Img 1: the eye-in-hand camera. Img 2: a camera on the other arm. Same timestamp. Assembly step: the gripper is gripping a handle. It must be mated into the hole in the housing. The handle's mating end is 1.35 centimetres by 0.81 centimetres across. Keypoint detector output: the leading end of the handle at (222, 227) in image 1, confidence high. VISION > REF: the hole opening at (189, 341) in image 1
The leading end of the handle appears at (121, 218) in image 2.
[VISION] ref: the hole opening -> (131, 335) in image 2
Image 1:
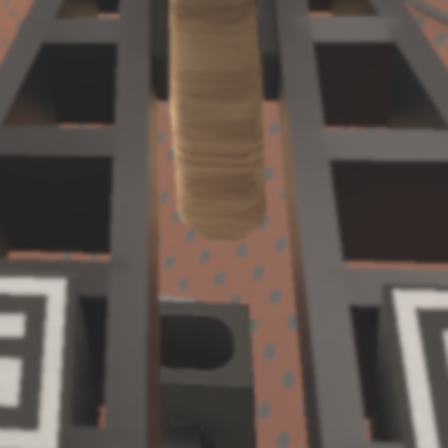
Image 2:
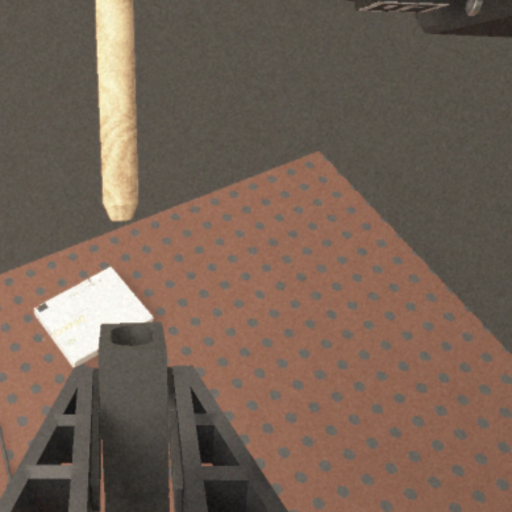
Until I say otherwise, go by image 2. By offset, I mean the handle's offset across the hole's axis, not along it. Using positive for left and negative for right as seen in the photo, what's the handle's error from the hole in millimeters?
+1.4 mm
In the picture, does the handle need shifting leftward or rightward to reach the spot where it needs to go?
It needs shifting rightward.
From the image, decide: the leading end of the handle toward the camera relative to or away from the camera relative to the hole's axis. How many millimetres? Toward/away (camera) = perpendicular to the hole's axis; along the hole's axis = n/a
away, 6.5 mm
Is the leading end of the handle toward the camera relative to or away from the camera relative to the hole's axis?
away
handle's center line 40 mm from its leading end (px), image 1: (213, 40)
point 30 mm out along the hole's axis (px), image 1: (180, 222)
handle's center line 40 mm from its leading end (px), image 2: (115, 40)
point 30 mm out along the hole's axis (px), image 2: (127, 210)
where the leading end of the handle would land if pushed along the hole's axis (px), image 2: (125, 327)
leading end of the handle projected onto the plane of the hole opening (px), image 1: (227, 335)
